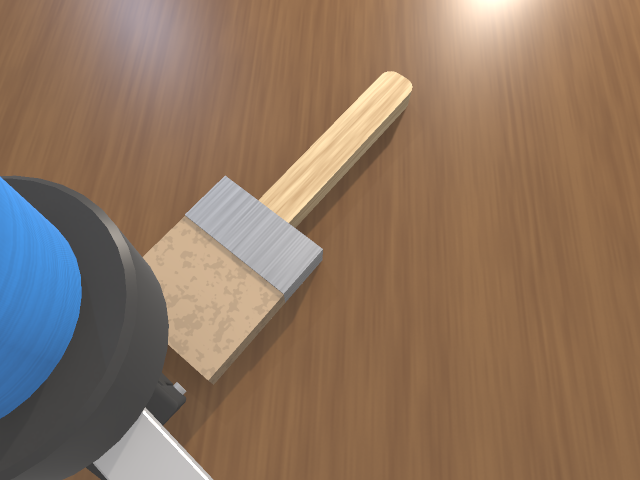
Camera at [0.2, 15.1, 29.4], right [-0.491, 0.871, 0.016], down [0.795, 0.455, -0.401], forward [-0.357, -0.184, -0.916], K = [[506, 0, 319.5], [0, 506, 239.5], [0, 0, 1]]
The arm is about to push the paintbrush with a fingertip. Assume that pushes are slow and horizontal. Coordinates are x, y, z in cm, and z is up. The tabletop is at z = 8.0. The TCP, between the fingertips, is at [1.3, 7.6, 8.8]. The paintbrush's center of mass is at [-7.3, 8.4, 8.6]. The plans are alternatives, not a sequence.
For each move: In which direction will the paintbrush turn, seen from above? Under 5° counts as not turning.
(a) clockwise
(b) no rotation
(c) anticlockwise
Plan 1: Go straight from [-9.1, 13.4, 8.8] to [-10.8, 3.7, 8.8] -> c
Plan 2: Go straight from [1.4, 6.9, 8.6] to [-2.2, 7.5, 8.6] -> b
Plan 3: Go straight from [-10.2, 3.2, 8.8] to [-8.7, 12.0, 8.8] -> a
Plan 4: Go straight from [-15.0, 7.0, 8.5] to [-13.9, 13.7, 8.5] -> a
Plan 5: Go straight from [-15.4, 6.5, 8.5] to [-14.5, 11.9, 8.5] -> a
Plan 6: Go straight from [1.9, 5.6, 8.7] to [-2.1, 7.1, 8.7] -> b
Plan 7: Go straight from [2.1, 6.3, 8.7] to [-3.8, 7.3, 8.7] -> b
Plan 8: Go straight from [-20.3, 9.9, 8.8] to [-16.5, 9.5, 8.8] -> b
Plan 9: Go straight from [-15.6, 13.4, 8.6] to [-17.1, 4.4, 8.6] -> c
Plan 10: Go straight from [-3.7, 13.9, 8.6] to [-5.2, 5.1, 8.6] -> a
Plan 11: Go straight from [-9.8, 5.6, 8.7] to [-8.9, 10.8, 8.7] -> a
